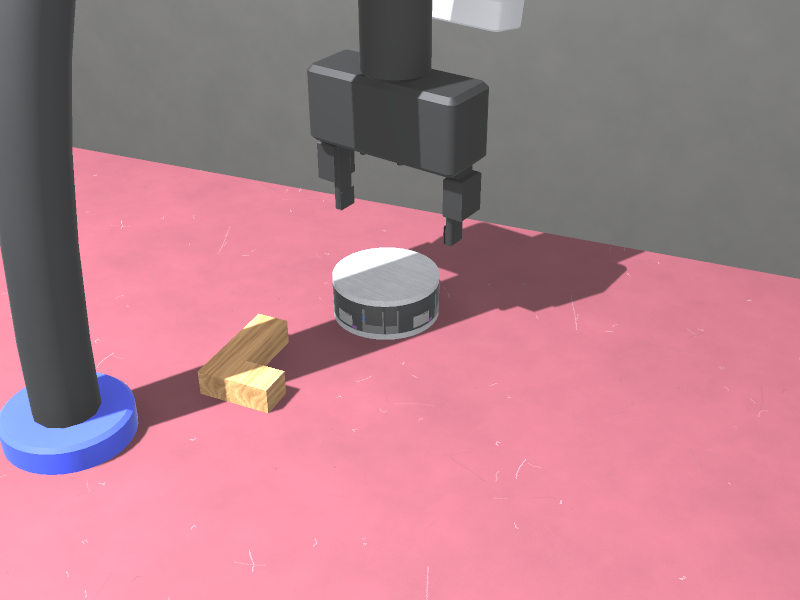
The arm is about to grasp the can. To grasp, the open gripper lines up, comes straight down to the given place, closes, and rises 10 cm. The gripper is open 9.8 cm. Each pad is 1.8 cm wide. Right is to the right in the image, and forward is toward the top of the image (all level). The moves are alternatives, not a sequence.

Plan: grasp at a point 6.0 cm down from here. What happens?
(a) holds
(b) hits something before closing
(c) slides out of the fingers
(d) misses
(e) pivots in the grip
a

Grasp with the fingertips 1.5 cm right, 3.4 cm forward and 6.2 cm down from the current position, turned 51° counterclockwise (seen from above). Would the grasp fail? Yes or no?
Yes

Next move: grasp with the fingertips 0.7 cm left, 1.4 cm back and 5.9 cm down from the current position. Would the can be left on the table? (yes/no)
no

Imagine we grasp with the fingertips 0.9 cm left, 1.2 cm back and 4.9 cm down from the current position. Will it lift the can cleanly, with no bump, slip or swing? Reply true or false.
true

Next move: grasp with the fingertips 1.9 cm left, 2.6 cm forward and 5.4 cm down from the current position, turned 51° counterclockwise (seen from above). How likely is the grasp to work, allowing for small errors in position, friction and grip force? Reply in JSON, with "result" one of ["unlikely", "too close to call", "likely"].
{"result": "unlikely"}

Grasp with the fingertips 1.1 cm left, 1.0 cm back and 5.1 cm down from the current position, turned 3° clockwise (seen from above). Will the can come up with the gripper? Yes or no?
Yes

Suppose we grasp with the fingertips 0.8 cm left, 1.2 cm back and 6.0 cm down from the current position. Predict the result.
It's held firmly, and lifts cleanly.

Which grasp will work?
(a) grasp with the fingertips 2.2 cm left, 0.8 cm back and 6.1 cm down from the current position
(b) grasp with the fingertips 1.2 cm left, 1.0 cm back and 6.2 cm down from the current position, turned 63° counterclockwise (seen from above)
(b)

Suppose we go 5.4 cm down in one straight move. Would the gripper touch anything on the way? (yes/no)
no
